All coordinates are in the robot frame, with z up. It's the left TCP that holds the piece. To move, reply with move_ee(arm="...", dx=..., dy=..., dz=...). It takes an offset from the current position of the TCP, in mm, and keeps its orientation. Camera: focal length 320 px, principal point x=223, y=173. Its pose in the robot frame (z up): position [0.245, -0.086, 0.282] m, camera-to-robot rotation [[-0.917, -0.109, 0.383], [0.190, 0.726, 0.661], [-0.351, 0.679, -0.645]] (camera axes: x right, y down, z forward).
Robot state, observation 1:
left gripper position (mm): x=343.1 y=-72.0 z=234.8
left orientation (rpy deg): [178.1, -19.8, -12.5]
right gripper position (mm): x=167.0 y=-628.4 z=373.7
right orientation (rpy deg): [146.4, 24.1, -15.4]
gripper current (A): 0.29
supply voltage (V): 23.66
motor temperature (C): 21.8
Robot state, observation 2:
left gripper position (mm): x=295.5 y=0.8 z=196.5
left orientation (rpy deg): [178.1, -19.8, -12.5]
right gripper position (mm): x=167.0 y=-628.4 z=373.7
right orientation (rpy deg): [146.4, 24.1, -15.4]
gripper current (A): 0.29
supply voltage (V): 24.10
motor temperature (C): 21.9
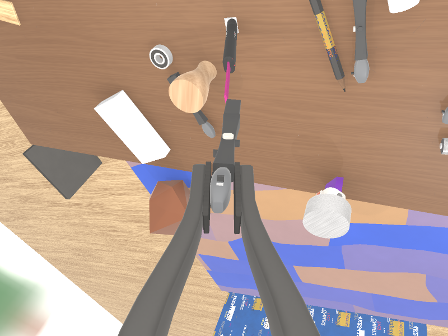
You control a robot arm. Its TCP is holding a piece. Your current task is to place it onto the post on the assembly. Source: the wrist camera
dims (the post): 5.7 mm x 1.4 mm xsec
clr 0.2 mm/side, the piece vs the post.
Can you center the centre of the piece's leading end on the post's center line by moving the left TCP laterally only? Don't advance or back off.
move_ee(arm="left", dx=4.0, dy=-1.8, dz=1.3)
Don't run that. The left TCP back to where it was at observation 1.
move_ee(arm="left", dx=47.6, dy=-72.8, dz=38.3)
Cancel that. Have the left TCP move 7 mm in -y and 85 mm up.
move_ee(arm="left", dx=0.0, dy=-7.0, dz=85.0)
